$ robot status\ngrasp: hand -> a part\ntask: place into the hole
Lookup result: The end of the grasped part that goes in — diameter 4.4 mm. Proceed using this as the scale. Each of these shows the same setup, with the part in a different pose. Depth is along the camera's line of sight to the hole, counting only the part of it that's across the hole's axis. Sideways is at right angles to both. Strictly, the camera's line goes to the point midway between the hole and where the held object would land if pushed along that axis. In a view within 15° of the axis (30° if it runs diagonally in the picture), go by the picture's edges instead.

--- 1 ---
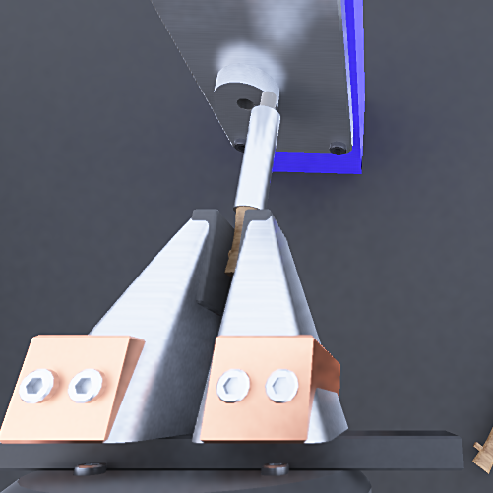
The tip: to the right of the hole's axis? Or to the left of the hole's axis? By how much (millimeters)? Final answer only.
6.3 mm right
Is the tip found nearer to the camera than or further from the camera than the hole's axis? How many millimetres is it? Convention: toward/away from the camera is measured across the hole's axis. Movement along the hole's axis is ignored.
7.4 mm nearer
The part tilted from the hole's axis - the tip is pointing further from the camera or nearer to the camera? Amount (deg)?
2.6 degrees nearer

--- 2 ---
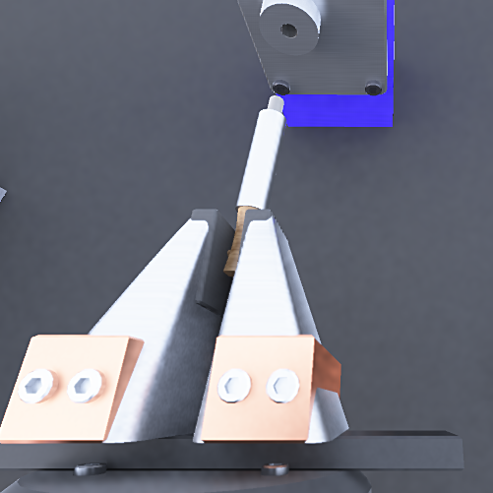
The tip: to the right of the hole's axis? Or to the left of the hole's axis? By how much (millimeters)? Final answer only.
0.2 mm left
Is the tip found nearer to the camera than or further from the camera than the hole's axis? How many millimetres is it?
3.7 mm further
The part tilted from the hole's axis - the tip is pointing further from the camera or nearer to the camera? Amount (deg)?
2.0 degrees nearer
